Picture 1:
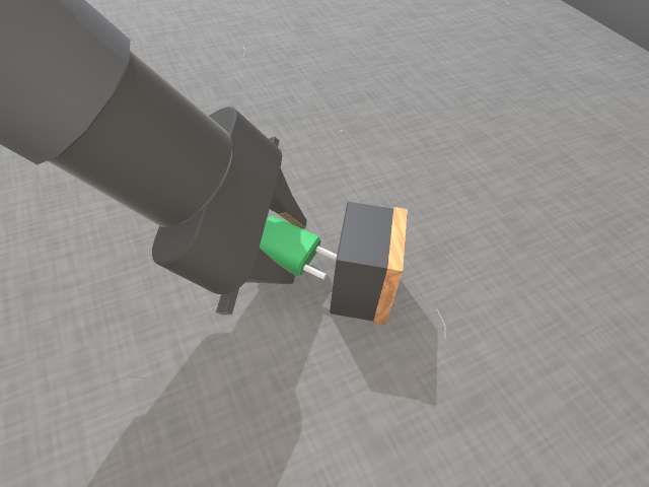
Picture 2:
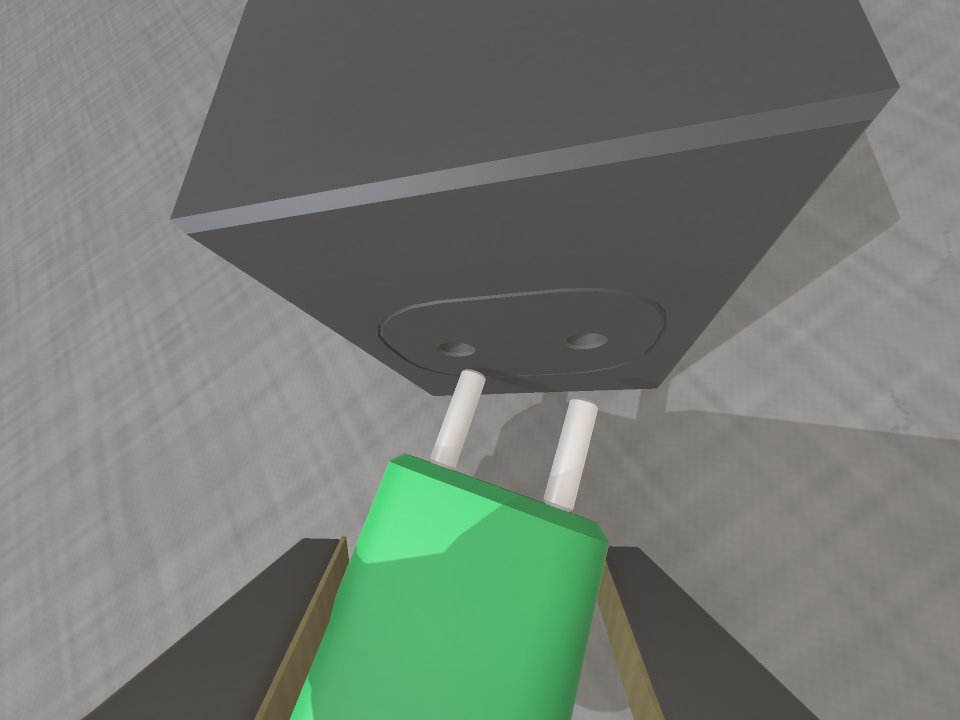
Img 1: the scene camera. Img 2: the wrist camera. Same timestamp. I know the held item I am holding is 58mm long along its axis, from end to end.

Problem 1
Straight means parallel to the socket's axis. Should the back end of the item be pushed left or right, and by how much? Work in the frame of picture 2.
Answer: Right, 17°
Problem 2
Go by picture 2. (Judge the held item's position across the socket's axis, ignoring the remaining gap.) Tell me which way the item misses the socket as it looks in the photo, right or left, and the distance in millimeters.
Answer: Right, 1.3 millimeters
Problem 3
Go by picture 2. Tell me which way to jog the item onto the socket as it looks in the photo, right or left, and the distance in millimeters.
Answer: Left, 1.3 millimeters
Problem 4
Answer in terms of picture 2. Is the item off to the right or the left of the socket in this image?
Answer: The right
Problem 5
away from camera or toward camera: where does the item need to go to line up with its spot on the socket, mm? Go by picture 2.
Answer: toward camera, 9.3 mm
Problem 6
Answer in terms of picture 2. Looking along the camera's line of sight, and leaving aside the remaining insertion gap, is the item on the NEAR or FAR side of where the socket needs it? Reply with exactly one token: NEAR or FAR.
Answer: FAR
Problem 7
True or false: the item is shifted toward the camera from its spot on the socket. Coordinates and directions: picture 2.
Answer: False
